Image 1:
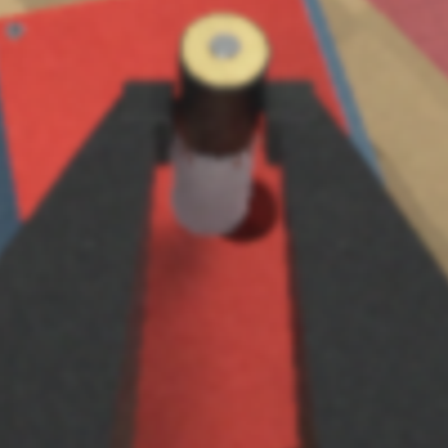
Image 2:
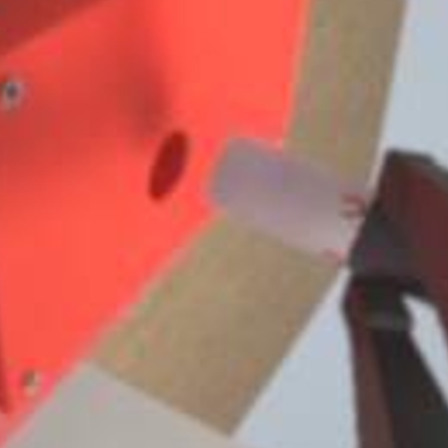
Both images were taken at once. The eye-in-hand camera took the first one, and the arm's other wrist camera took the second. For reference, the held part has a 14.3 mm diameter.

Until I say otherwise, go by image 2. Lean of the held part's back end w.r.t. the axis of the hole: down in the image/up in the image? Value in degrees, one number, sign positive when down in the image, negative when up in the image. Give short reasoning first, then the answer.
Tip at [224, 167]
30 mm back along its center line: [373, 235]
If it were straight, that would be at [375, 228]
The difference has a component of 7.5 px down in the image
At about 5.84 px/mm, that's 7.5 / 5.84 = 1.3 mm
Its back end leans asin(1.3 / 30) = 2° that way, so its tip points up in the image
So: 2
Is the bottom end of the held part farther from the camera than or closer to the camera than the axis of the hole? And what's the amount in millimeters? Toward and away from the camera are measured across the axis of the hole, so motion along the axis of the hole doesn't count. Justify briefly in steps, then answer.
Image 2: tip at [224, 167], hole at [171, 166]
Image 1: tip at [208, 202], hole at [241, 208]
Let g be the gap along the axis, d the offset away from image 2's camera, and s the offset downward in image 2
s ≈ -3.6 mm
In image 2 it looks 9.1 mm out along the axis: 0.91 g + 0.41 d = 9.1
In image 1 it looks 0.9 mm out along the axis: 0.47 g + 0.82 d - 0.32 s = 0.9
Solving: g = 13.7 mm, d = -8.1 mm
So: 8.1 mm closer
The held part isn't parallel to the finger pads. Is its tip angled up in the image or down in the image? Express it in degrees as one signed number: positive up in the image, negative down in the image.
4
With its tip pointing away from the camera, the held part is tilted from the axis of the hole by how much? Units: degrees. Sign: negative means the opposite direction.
-1
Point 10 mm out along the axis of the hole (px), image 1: [242, 184]
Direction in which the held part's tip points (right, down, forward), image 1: [-0.06, 0.55, 0.83]
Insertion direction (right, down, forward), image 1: [-0.01, 0.56, 0.83]
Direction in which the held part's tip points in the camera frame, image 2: [-0.83, -0.38, 0.40]
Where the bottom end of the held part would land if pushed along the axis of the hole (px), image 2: [161, 142]
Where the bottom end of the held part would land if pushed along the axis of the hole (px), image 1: [208, 234]
